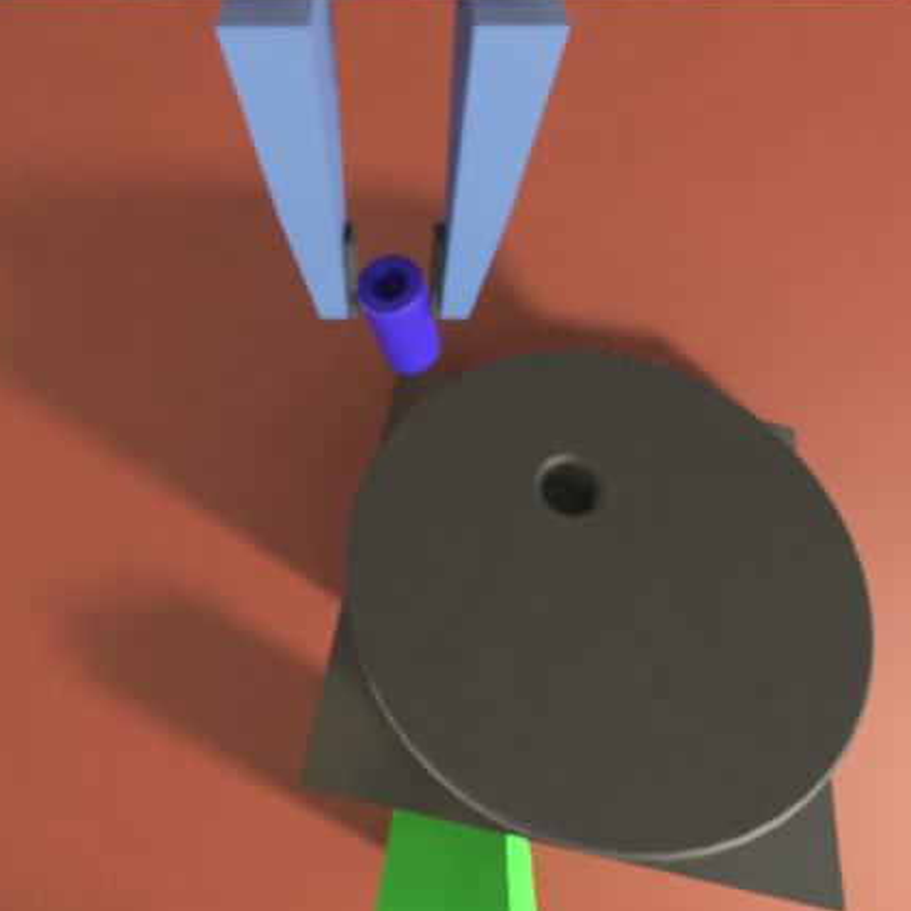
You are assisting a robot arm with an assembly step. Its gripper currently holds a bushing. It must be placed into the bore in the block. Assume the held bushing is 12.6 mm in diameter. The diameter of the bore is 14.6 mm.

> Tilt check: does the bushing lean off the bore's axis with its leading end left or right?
Right
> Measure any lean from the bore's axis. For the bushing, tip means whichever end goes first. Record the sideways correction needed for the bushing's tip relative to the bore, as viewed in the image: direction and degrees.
Left, 6°
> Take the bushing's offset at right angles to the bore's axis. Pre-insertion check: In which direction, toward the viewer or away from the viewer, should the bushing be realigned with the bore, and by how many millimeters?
Toward the viewer, 6.6 mm
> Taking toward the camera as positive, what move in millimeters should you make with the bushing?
6.6 mm
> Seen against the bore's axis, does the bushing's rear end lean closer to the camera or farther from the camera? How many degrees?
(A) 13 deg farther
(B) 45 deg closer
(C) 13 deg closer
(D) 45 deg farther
C
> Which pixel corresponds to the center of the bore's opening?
(570, 485)
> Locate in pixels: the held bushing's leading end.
(410, 346)
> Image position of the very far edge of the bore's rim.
(574, 460)
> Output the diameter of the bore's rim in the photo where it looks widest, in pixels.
60
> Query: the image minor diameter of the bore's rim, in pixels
51
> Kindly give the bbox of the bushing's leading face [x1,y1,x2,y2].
[382, 320, 439, 373]
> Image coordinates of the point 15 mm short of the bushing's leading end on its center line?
(399, 314)
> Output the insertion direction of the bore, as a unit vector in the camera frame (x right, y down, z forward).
[0.02, 0.48, 0.88]
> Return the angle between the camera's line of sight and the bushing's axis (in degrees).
27
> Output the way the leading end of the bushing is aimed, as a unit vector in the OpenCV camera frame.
[0.17, 0.29, 0.94]
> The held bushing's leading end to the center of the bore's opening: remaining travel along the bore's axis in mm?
34.0 mm
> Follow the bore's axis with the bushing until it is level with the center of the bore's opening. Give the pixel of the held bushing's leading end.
(410, 424)
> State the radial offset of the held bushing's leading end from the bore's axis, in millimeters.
44.0
